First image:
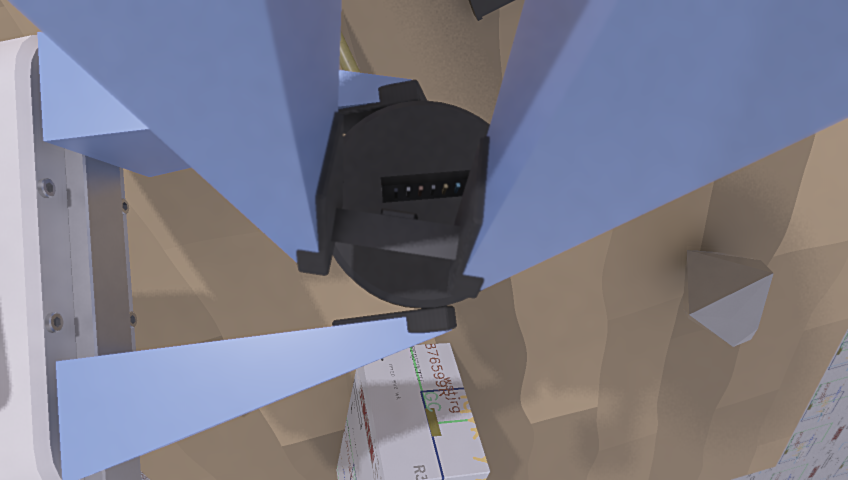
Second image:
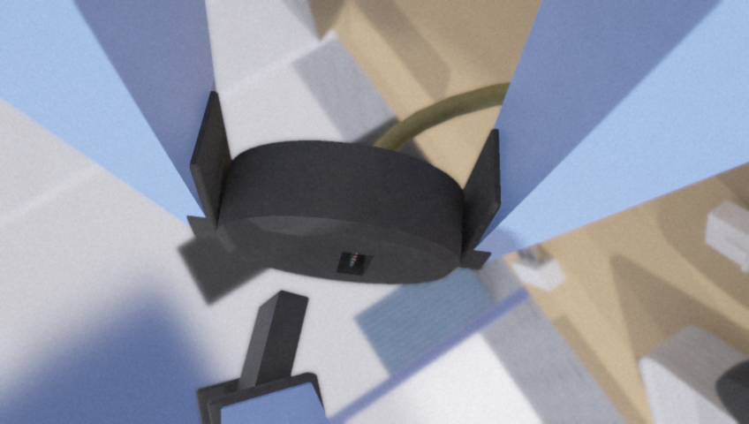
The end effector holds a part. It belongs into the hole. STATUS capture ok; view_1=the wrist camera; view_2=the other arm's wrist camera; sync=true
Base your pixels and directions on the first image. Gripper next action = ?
Tilt the part's rear end 3 degrees right and 5 degrees toward the top of the picture, pivoting on its leading end. Turn it 14 degrees counterclockwise, as seen from its rear end. Shift the part 5.9 mm right and 13.7 mm toward the top of the picture. Then guide it straight in.

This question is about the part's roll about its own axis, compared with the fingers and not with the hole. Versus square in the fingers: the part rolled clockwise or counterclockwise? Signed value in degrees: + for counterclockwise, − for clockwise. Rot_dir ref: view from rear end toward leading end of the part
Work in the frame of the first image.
0
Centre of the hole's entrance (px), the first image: x=427, y=186
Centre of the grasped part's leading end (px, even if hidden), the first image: x=402, y=238
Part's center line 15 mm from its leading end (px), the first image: x=398, y=235
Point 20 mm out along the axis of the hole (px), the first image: x=431, y=166
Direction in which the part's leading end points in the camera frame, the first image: [0.02, 0.03, 1.00]
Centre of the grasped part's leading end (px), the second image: x=282, y=301
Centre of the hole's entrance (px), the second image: x=353, y=264
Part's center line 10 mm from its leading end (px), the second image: x=269, y=353
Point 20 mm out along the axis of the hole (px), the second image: x=341, y=362
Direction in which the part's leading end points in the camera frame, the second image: [0.19, -0.91, 0.37]
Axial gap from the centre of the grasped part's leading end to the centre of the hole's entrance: 10.3 mm
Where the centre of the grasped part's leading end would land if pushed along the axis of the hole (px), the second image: x=290, y=249
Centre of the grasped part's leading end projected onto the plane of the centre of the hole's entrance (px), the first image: x=402, y=243
